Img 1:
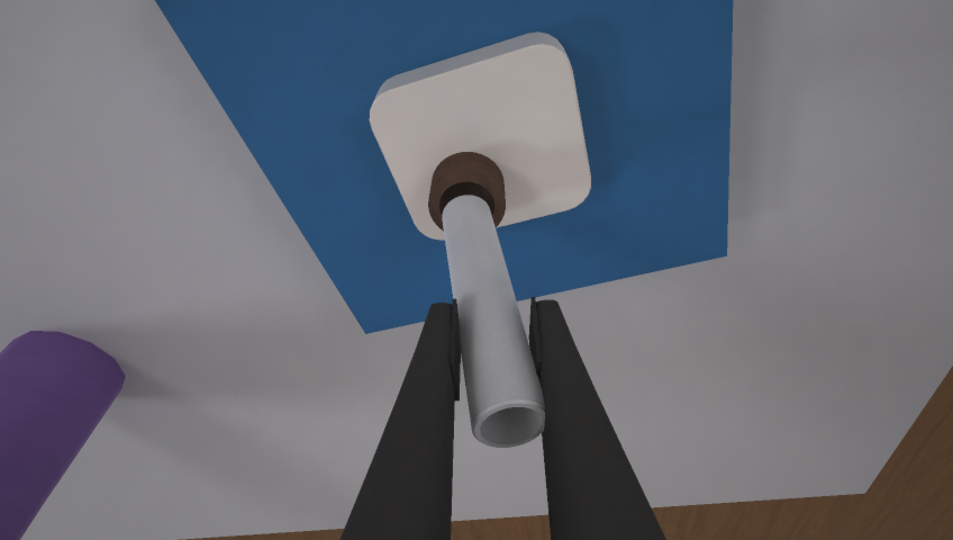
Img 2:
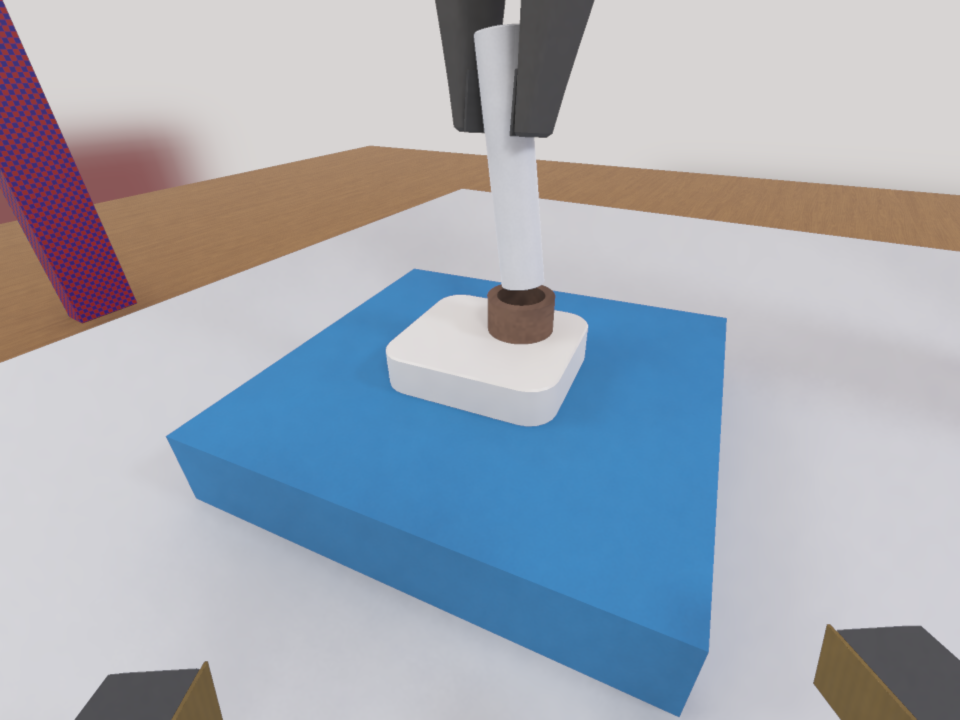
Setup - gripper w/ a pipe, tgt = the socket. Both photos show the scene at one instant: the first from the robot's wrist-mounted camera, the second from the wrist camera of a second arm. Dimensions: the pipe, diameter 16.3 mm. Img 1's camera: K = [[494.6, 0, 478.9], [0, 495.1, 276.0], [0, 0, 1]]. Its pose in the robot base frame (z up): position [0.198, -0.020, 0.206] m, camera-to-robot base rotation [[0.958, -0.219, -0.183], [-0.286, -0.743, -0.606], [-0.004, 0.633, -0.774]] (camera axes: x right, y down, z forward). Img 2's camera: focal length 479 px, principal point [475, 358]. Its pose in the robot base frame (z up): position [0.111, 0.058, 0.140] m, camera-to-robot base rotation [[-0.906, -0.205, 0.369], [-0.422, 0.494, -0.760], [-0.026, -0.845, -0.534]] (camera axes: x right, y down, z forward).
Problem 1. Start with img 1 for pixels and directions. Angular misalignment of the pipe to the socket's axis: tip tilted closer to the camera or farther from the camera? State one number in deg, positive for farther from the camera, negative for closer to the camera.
+1
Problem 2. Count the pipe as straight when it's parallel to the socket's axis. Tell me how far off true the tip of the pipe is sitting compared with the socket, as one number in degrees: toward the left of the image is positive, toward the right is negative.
8°
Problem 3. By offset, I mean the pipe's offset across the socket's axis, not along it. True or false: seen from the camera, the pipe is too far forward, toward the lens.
False
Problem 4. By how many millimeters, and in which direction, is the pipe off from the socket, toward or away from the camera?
0.9 mm away from the camera
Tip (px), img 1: [466, 216]
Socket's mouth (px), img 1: [467, 206]
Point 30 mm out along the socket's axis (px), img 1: [464, 260]
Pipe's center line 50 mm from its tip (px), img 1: [488, 321]
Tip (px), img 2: [522, 282]
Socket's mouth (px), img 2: [521, 295]
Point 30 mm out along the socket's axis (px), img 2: [523, 217]
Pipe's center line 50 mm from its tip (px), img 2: [510, 140]
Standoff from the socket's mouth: 4.9 mm
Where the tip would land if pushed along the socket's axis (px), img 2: [522, 294]
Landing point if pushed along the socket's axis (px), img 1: [466, 208]
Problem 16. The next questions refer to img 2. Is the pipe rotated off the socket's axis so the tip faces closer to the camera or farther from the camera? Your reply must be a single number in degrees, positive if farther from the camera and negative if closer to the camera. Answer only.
-4
